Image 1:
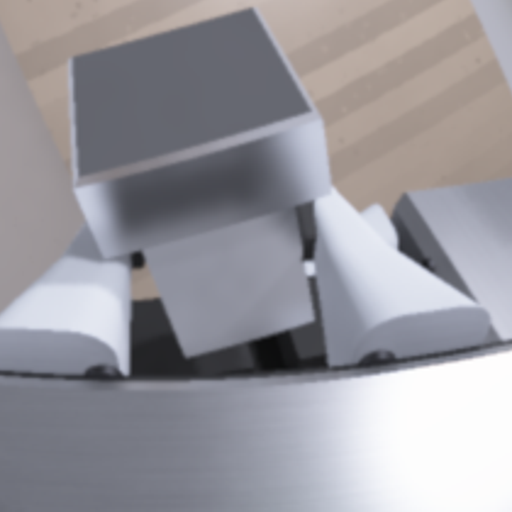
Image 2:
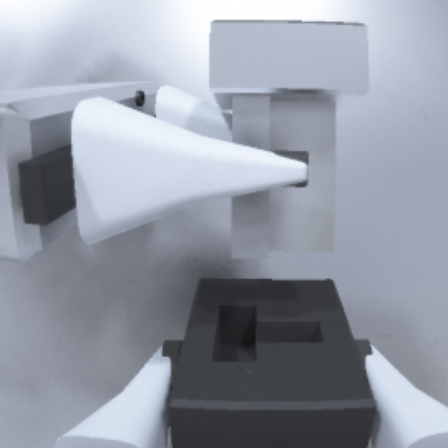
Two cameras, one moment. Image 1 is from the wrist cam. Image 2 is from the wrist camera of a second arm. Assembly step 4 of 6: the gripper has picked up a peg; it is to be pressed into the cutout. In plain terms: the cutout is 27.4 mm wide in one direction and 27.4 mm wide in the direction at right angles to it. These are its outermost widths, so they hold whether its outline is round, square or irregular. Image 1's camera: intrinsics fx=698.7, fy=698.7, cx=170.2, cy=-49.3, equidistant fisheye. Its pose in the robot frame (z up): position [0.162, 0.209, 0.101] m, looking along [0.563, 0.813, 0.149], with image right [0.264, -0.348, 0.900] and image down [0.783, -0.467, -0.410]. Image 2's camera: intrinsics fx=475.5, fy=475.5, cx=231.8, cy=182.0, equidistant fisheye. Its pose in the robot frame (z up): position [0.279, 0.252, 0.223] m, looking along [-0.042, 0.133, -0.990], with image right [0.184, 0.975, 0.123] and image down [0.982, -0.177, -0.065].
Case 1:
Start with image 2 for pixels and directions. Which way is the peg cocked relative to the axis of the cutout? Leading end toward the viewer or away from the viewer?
Toward
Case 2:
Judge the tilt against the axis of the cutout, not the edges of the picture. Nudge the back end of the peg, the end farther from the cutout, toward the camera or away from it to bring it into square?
Toward the camera
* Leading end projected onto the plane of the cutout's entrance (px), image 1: [232, 347]
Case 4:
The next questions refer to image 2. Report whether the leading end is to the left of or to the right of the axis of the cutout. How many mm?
2.6 mm right
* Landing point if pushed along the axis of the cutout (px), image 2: [279, 315]
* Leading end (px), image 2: [282, 248]
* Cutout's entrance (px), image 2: [268, 331]
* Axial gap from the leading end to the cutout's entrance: 19.8 mm
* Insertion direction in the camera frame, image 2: [0.00, 0.97, 0.25]
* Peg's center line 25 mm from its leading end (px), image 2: [283, 151]
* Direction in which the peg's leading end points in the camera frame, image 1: [0.23, 0.89, 0.39]
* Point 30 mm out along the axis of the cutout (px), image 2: [272, 222]
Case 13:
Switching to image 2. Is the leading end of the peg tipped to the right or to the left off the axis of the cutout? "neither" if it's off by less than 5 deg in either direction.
neither
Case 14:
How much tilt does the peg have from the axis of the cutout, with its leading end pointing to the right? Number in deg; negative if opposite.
1
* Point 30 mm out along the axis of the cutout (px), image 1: [284, 264]
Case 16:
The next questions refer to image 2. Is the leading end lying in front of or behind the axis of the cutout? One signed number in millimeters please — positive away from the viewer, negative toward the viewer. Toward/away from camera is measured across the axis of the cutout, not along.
8.8
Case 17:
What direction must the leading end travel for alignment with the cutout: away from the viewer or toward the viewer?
Toward
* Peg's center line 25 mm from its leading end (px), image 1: [212, 211]
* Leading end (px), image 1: [236, 292]
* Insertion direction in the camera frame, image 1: [0.02, 0.93, 0.37]
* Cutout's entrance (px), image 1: [273, 352]
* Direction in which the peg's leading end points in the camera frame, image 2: [-0.01, 1.00, 0.04]
